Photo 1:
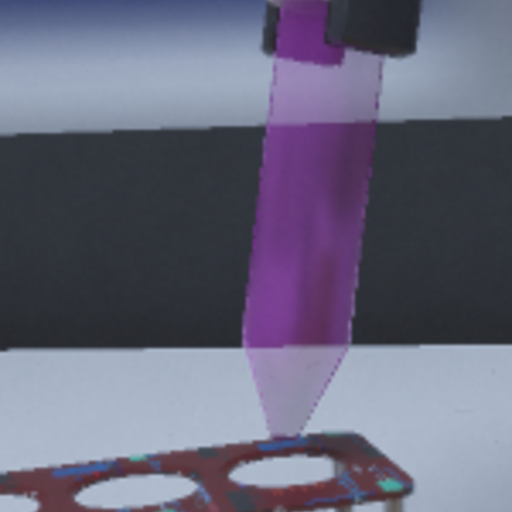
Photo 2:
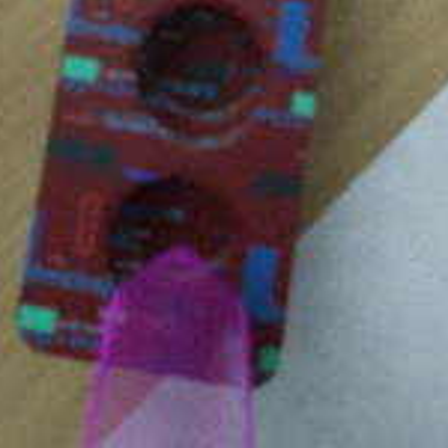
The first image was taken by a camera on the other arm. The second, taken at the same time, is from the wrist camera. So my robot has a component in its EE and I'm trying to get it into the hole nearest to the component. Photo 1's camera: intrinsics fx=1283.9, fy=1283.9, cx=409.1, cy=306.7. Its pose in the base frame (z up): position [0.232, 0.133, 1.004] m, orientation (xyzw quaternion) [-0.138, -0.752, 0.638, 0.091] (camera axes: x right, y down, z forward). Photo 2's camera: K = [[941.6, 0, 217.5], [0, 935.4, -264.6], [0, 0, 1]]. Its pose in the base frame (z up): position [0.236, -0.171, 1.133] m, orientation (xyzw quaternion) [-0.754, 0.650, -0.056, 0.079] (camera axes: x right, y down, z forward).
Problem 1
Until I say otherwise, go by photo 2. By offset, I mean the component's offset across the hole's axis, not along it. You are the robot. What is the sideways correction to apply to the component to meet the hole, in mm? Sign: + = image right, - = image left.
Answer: -2.1 mm

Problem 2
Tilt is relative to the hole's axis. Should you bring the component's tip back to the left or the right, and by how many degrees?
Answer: The right, 3°

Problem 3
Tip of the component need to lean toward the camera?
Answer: No

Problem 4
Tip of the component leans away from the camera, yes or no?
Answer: No
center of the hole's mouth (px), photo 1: (287, 465)
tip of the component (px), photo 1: (283, 437)
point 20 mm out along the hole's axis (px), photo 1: (283, 386)
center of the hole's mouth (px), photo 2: (173, 248)
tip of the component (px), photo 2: (181, 260)
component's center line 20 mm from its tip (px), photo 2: (177, 320)
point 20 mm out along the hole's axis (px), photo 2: (166, 284)
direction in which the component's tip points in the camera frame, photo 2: [0.00, 0.00, 1.00]
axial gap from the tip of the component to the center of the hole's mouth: 6.5 mm
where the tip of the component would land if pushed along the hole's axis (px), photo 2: (183, 250)
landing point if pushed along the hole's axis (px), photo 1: (285, 463)

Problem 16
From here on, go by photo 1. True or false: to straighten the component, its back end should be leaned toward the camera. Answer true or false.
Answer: true
